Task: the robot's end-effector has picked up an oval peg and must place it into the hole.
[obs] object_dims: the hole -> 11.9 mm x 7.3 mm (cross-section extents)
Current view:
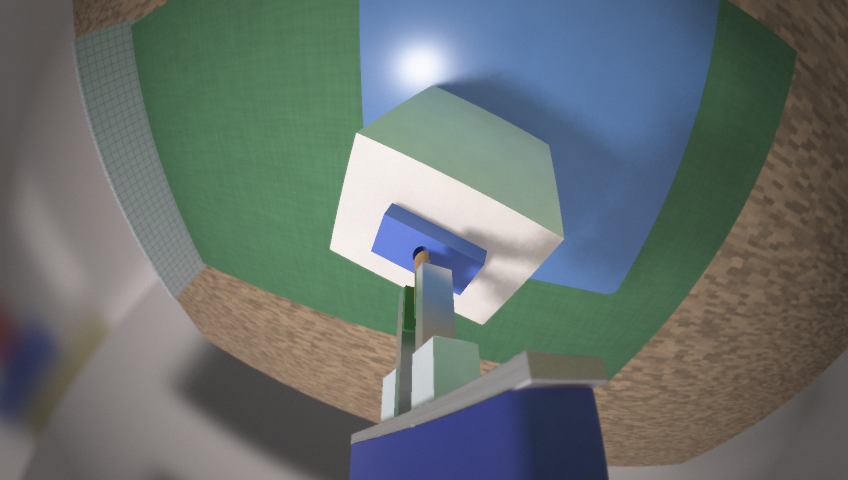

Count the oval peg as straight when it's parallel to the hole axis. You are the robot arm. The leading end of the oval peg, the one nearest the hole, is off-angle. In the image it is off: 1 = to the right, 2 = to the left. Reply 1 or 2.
2

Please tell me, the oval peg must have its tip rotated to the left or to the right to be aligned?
To the right.

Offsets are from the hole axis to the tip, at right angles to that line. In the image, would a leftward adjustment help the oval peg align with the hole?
Yes

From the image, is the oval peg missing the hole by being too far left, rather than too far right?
No

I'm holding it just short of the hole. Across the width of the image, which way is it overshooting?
To the right.
